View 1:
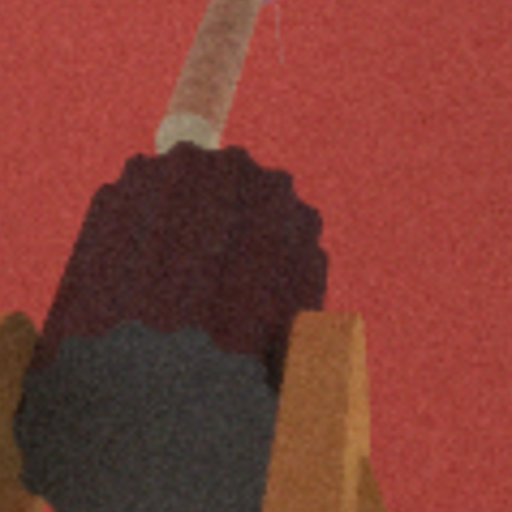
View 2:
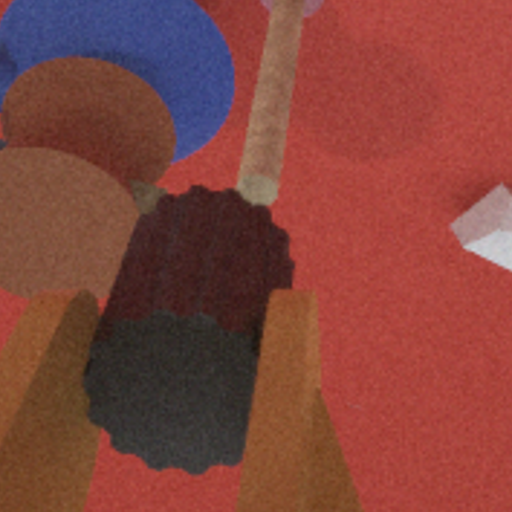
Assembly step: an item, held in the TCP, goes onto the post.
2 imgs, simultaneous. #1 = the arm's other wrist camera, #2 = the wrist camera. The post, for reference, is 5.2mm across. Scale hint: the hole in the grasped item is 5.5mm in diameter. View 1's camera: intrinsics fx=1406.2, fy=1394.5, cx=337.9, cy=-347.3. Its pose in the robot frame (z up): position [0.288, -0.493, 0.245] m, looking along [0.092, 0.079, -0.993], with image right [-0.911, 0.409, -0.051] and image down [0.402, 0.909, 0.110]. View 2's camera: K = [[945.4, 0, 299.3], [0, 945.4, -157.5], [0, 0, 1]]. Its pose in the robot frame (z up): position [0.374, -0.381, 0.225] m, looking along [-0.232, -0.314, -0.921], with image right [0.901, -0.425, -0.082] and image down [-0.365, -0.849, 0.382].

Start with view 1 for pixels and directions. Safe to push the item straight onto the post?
No. Tilt the item's rear end 8° to the near side, pivoting on its leading end. Shift the item 4 mm left and 1 mm to the near side. Then push it straight on.

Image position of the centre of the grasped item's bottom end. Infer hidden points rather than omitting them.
(205, 249)

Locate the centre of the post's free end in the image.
(186, 143)

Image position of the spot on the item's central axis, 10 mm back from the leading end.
(181, 346)

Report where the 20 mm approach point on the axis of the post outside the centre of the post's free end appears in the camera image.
(140, 274)

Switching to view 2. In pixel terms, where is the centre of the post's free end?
(256, 191)

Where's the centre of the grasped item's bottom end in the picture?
(211, 257)

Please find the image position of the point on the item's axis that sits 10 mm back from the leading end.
(195, 324)

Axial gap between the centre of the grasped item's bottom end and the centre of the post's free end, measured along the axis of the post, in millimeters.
13 mm

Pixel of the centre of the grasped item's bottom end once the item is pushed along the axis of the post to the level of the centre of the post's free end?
(228, 176)

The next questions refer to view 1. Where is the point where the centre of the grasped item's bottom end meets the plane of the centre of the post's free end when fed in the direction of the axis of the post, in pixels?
(227, 167)
